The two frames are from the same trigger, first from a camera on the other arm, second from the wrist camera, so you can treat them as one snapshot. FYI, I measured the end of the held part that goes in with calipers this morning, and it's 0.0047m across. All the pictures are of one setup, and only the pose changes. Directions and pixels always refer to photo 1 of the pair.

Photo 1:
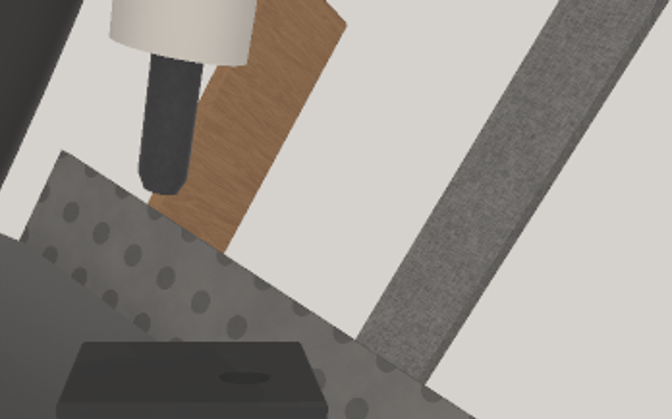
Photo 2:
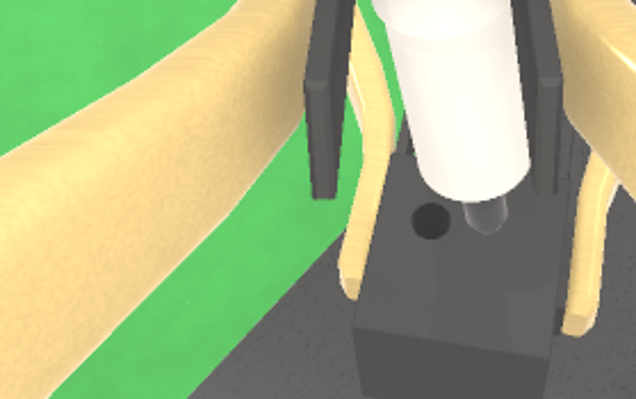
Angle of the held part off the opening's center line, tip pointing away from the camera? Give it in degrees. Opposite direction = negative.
8

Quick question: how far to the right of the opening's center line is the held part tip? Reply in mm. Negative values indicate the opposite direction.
-7.9

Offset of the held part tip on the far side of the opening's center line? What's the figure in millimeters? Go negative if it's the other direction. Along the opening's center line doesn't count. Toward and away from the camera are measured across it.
6.6

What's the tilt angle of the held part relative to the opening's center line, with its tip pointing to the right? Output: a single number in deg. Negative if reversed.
-9
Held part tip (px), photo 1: (160, 190)
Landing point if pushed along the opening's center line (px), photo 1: (164, 360)

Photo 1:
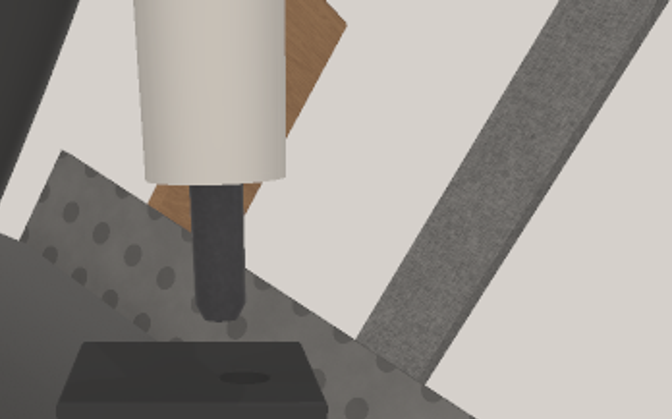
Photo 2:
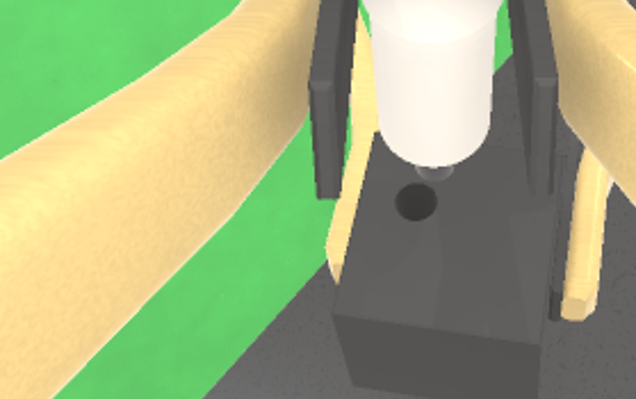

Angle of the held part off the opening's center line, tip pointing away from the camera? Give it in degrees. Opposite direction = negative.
1

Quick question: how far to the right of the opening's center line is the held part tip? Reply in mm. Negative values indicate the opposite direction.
-2.2

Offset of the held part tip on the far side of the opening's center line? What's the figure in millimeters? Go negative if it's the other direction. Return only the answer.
-1.7

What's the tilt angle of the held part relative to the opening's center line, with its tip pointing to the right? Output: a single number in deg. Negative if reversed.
2
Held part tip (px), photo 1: (221, 318)
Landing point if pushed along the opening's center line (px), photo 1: (221, 381)

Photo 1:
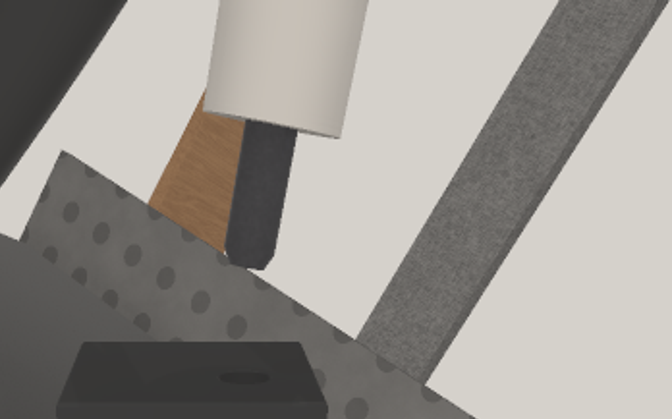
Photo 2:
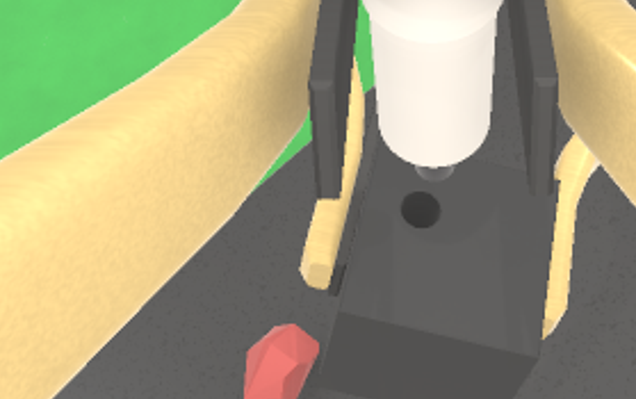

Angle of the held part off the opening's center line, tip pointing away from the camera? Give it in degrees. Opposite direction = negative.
-4

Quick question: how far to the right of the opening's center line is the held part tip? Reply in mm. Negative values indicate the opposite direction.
0.1

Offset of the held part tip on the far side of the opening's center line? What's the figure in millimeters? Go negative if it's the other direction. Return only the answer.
0.0

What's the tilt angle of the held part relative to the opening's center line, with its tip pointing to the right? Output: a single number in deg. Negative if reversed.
-10
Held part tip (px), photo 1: (246, 266)
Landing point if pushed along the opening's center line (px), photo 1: (245, 376)

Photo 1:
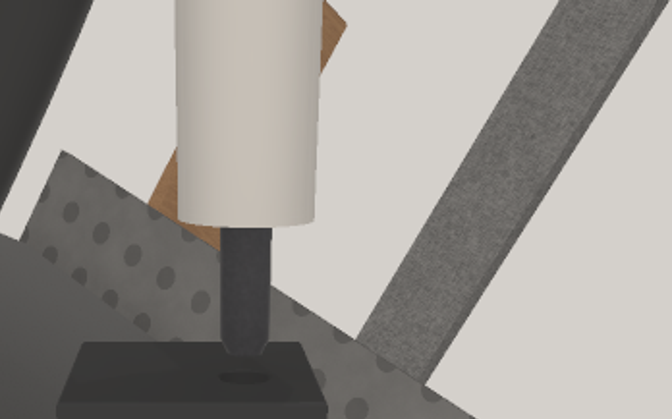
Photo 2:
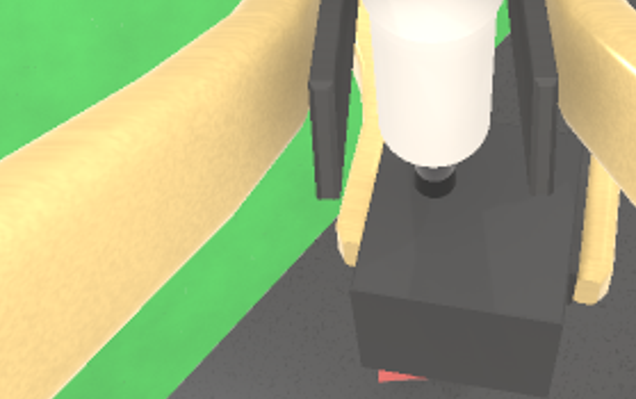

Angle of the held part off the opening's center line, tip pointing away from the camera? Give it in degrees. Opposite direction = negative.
0

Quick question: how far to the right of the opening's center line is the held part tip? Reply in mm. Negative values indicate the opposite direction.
0.0

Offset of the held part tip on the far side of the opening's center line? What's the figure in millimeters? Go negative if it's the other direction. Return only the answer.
0.0

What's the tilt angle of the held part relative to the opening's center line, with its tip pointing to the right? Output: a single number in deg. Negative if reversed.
0
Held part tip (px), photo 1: (244, 352)
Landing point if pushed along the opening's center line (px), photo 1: (244, 376)

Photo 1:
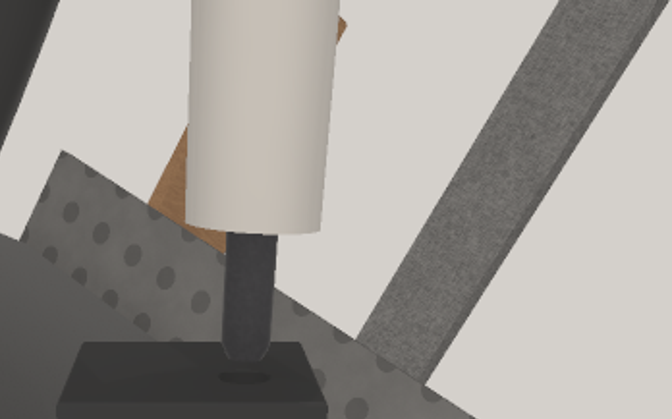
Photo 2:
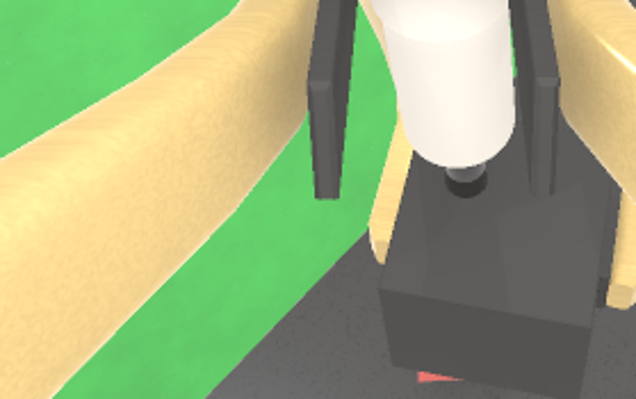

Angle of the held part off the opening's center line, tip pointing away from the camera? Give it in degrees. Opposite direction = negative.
-1

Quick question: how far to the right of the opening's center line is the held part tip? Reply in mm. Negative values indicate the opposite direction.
0.0

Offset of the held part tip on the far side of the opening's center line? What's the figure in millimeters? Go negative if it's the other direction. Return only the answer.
-0.1

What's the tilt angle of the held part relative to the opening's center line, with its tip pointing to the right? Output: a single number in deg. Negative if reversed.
-3
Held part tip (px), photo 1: (244, 357)
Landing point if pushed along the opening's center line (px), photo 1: (244, 377)

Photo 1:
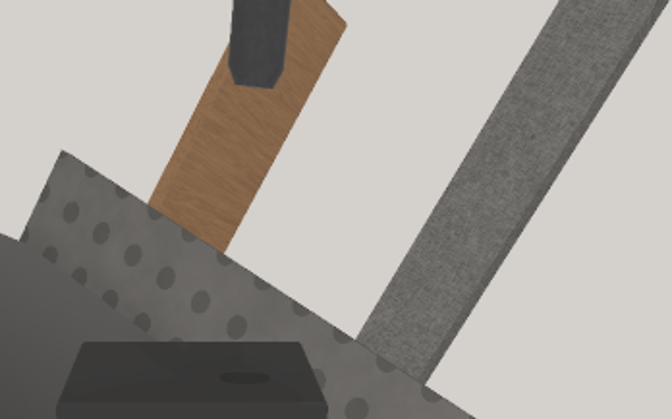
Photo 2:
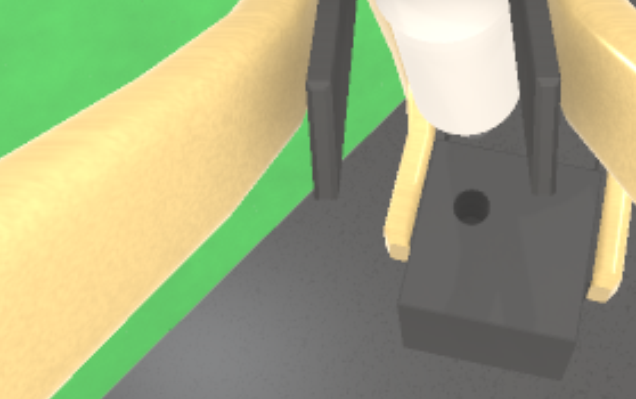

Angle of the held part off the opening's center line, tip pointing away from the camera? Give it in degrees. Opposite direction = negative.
-2

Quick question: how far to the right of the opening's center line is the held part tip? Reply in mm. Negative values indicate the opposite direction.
0.5

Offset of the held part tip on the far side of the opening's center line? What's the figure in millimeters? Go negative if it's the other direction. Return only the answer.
-1.8

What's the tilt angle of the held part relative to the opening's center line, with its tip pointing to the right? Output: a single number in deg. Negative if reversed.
-5
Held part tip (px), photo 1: (253, 86)
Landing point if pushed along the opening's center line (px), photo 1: (249, 381)
